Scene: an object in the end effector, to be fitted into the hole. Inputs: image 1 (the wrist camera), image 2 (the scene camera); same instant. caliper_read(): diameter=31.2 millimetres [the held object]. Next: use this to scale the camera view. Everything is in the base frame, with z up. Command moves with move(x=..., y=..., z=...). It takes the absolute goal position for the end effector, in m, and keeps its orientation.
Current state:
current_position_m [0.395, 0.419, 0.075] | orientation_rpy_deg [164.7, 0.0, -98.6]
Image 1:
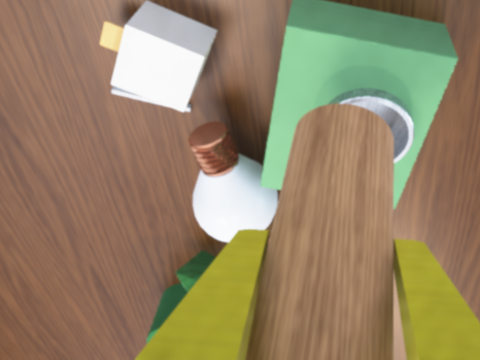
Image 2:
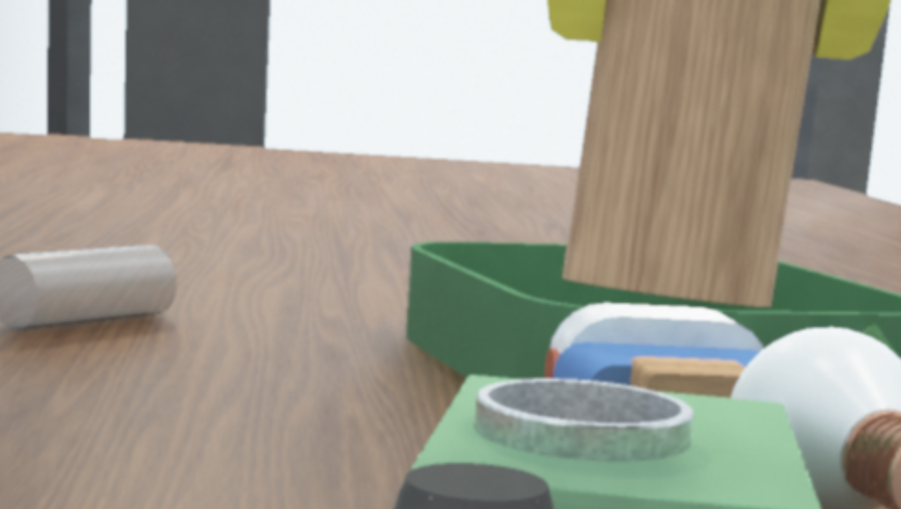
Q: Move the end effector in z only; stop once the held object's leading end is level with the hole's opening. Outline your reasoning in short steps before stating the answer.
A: Now at [0.395, 0.419, 0.075]
Move by [0.000, 0.000, -0.020]
x: 0.395 + 0.000 = 0.395
y: 0.419 + 0.000 = 0.419
z: 0.075 - 0.020 = 0.055
Answer: move(x=0.395, y=0.419, z=0.055)
